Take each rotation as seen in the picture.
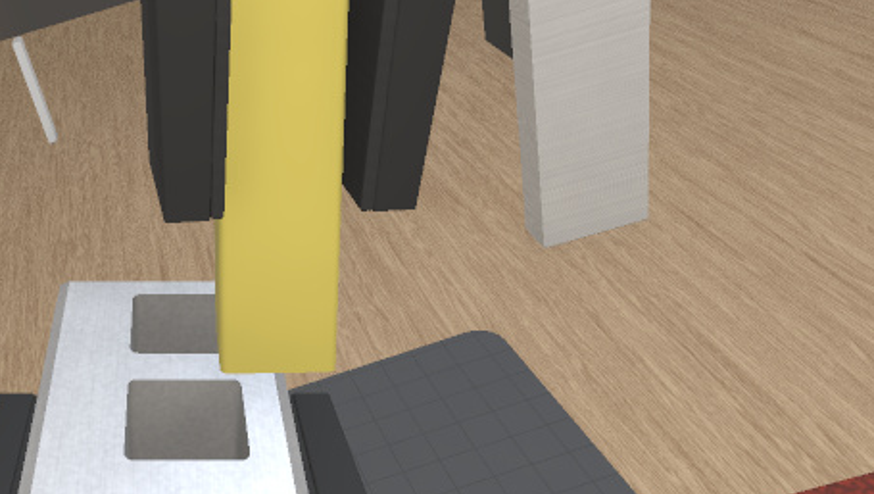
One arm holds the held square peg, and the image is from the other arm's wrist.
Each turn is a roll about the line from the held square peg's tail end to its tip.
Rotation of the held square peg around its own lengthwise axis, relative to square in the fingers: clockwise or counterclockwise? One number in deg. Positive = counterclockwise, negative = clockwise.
-8
